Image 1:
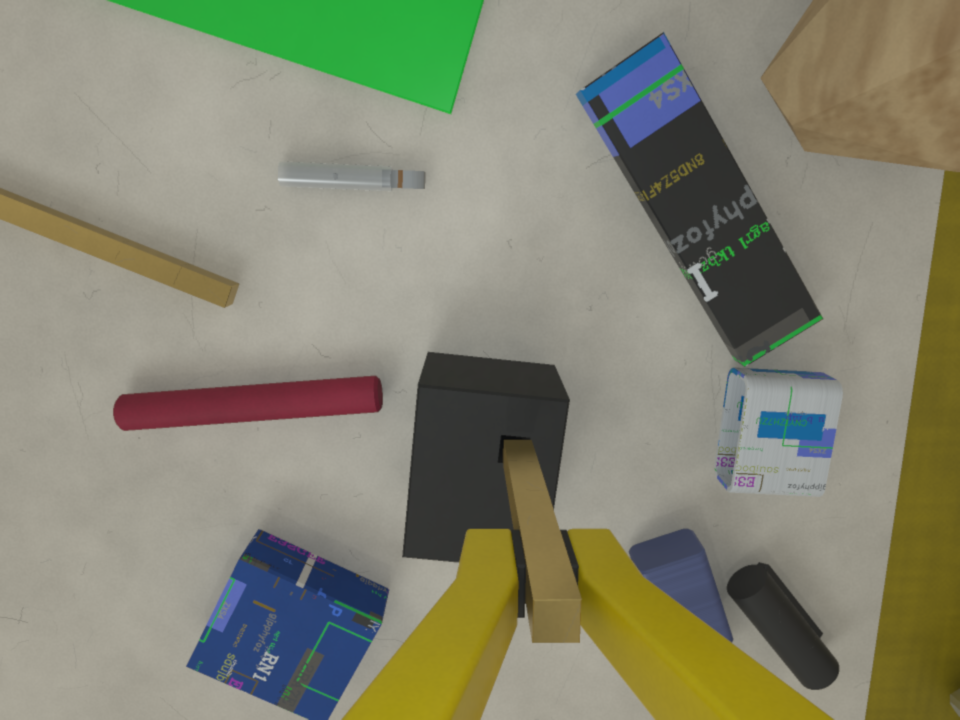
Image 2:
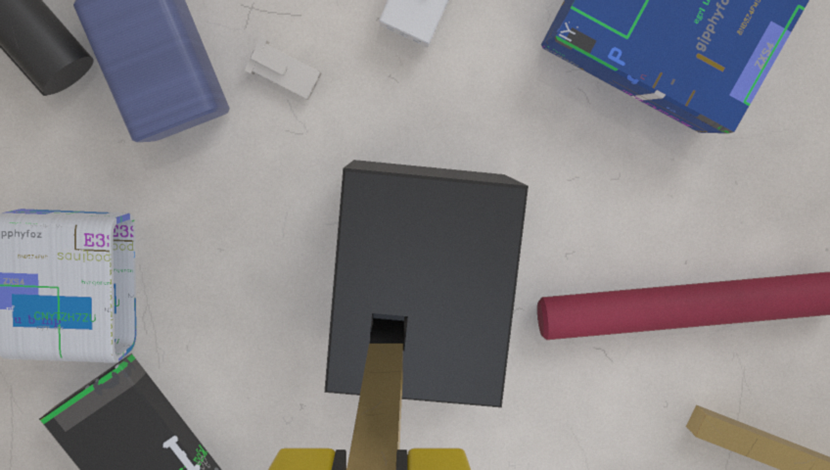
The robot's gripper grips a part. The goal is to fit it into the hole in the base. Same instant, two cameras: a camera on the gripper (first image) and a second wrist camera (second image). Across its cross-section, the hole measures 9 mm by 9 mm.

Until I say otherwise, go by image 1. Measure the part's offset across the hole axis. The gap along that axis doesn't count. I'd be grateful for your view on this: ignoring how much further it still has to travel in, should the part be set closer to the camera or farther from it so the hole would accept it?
farther
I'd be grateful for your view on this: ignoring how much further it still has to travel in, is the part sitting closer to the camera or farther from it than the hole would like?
closer
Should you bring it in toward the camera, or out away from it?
Out away from it
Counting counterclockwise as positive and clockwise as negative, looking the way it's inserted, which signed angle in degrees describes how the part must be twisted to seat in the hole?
-5.6°
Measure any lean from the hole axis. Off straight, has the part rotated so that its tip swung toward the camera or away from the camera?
Away from the camera
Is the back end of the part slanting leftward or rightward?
It slants rightward.
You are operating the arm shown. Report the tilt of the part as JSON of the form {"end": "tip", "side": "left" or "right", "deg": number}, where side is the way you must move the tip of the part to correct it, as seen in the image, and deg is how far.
{"end": "tip", "side": "right", "deg": 1.5}
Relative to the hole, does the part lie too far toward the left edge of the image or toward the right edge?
It lies too far toward the right edge.
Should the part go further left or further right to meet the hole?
left
